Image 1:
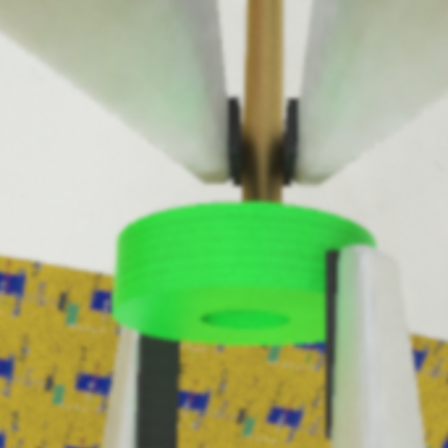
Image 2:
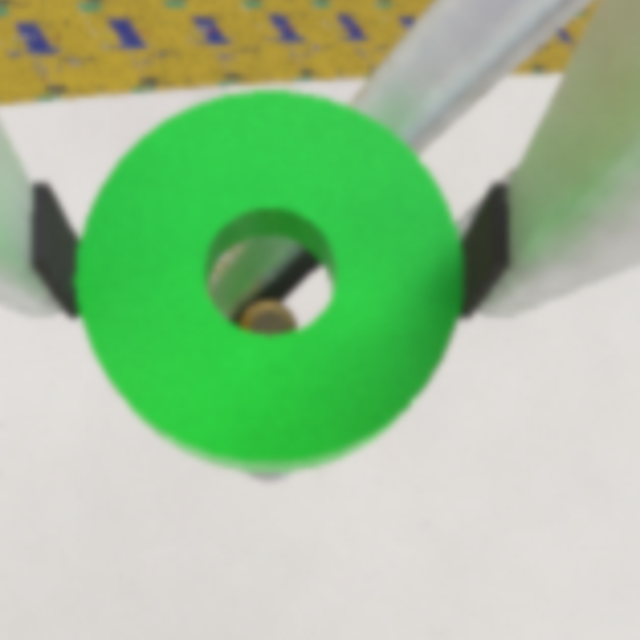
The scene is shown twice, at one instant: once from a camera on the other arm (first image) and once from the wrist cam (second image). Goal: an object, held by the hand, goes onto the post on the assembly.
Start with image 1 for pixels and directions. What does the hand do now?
It's lined up and straight, so push it straight on.
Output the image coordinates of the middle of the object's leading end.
(246, 245)
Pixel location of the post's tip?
(261, 234)
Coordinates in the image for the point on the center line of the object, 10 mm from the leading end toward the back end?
(245, 314)
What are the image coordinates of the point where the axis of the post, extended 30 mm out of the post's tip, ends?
(258, 444)
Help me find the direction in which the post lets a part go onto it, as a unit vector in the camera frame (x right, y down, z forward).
[0.01, -0.99, 0.15]
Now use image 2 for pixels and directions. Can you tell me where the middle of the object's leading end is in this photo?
(269, 294)
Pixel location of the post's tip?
(268, 327)
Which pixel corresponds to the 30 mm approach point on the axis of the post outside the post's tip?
(268, 259)
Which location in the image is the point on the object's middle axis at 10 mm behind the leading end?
(270, 272)
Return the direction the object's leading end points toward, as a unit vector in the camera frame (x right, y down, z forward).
[-0.02, -0.03, 1.00]
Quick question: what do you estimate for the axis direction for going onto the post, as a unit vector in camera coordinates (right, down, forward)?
[-0.02, -0.03, 1.00]
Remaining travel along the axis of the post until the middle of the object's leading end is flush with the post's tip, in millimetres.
2.2 mm
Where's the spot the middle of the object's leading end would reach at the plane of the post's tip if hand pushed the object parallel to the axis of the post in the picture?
(269, 299)
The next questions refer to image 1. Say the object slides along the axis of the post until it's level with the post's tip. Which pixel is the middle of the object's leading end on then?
(246, 229)
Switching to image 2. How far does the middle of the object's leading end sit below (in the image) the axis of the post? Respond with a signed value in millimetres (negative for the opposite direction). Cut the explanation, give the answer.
-2.9
